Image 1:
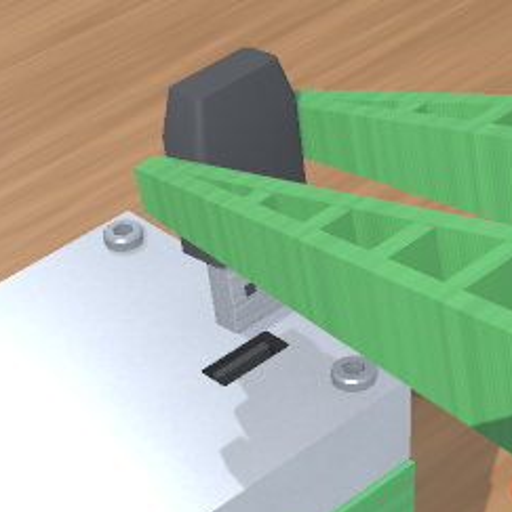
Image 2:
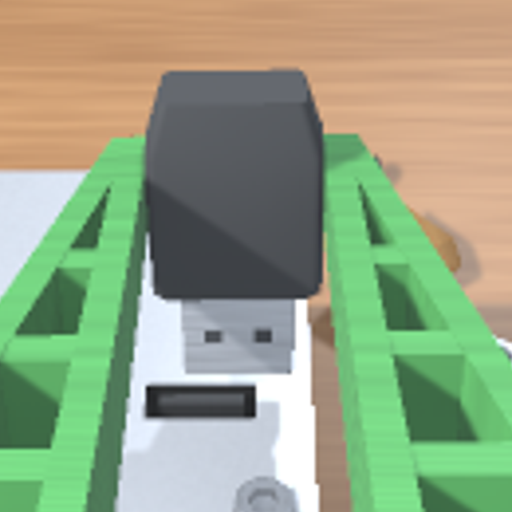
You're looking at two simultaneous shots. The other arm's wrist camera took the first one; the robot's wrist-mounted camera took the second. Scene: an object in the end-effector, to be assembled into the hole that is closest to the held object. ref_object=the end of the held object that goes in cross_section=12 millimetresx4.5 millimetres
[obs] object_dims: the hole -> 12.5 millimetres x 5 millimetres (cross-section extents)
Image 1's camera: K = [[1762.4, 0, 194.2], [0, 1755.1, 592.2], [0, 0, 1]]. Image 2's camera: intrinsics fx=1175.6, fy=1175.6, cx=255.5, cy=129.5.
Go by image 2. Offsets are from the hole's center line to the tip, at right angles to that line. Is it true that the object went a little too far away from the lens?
Yes
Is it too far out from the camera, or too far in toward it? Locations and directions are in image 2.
Too far out from the camera, 1.5 mm.
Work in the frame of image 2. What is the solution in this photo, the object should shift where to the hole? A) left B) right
A
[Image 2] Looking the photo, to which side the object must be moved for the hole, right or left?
Left
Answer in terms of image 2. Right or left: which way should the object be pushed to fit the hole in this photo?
It should be pushed to the left.
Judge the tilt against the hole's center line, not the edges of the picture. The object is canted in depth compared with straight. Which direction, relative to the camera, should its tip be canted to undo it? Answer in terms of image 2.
Away from the camera
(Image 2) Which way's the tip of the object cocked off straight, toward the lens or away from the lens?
Toward
